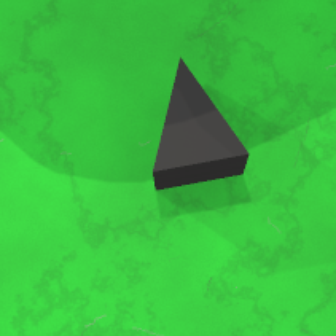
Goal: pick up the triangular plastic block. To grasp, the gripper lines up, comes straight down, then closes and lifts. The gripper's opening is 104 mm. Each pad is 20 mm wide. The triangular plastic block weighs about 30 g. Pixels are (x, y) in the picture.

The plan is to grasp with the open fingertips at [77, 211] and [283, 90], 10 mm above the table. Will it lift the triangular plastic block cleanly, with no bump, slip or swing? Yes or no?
Yes
